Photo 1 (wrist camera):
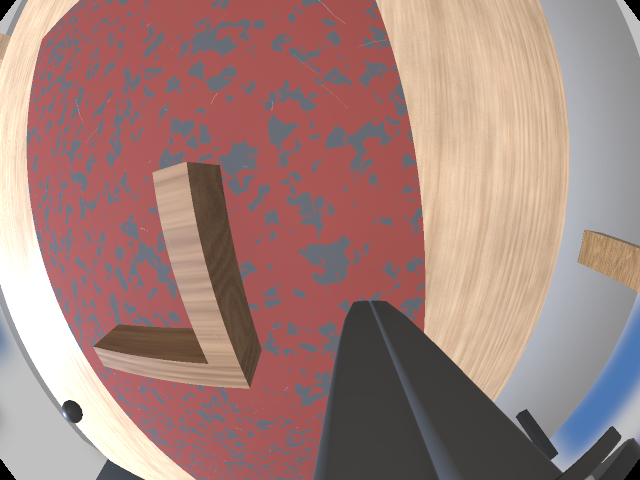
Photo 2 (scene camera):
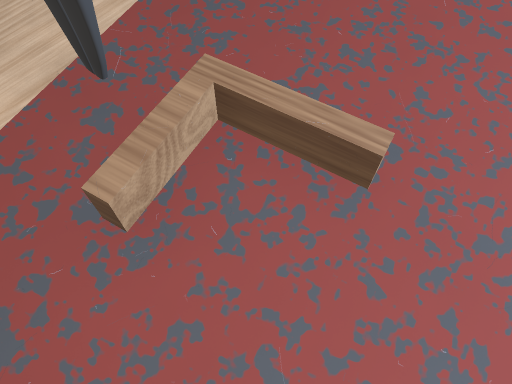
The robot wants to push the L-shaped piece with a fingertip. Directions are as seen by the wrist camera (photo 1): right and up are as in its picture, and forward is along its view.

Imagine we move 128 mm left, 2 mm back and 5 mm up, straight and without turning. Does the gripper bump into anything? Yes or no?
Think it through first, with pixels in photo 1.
Path of the gripper's tip: (369, 304) to (134, 284)
Height above the table: 12 mm to 12 mm
After 49 mm, a finger hits the L-shaped piece at (222, 321).
Answer: Yes
